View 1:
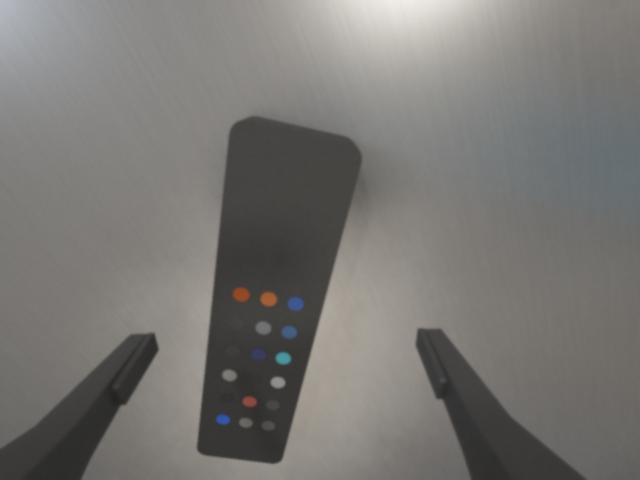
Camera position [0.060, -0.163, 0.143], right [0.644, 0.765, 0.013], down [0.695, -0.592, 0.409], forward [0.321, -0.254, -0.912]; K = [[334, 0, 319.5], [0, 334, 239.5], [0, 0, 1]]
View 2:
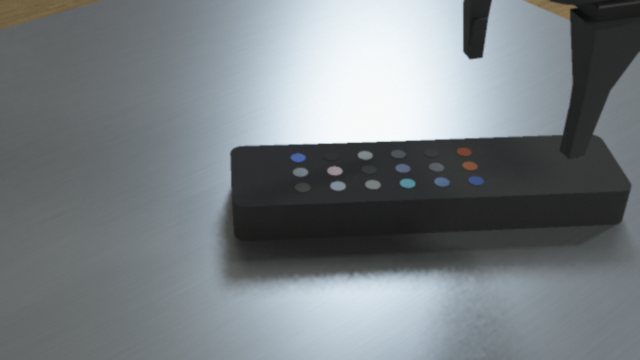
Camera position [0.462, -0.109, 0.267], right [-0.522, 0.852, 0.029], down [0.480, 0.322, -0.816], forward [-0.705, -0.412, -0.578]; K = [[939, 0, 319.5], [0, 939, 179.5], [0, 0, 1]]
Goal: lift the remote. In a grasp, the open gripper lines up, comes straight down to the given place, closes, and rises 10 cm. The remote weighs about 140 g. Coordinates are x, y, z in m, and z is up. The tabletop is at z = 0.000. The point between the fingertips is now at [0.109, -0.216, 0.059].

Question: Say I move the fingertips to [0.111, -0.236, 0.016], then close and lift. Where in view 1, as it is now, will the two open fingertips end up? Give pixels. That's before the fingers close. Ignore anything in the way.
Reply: [176, 301] and [356, 298]

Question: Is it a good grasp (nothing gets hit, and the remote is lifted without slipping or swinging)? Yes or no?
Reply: Yes
